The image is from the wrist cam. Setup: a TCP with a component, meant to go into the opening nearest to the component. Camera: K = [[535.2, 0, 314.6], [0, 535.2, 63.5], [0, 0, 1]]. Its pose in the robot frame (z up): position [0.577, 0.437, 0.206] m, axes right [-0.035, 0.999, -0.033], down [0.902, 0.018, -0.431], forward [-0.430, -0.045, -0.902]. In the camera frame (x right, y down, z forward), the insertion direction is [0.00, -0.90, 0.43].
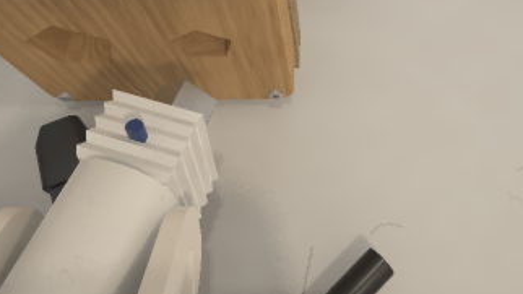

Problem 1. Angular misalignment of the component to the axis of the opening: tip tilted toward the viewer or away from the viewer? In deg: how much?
9° away

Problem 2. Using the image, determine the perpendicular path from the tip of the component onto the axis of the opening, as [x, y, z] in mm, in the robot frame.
[0.0, 0.9, -2.0]

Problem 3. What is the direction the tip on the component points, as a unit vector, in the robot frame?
[-0.94, 0.24, -0.22]

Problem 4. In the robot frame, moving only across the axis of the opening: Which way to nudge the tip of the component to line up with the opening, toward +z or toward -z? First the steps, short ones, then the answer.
Move to the right ≈ 1.4 mm, along [-0.03, 0.96, -0.27]
Move away from the viewer ≈ 1.7 mm, along [0.01, -0.27, -0.96]
z: 1.4 × -0.27 + 1.7 × -0.96 = -2.0 mm
Answer: -z

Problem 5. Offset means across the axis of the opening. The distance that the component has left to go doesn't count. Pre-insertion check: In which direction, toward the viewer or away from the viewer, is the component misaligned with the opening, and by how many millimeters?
Toward the viewer, 1.7 mm

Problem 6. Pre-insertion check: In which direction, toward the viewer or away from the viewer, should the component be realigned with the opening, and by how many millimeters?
Away from the viewer, 1.7 mm

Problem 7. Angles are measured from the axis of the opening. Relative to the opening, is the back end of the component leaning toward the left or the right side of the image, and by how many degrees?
Toward the left side, 19 degrees

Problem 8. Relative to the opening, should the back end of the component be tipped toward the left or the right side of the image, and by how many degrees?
Toward the right side, 19 degrees

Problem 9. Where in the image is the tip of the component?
[191, 97]

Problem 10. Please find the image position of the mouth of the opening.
[202, 45]

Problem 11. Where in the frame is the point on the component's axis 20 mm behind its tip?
[152, 170]

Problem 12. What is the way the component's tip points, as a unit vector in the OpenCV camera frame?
[0.28, -0.75, 0.60]

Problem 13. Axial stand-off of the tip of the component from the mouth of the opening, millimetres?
15.0 mm

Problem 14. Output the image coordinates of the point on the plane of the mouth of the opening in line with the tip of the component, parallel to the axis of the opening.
[197, 42]

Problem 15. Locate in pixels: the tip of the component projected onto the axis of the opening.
[196, 100]

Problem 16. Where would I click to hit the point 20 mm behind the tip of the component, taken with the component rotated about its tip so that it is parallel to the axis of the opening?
[182, 181]
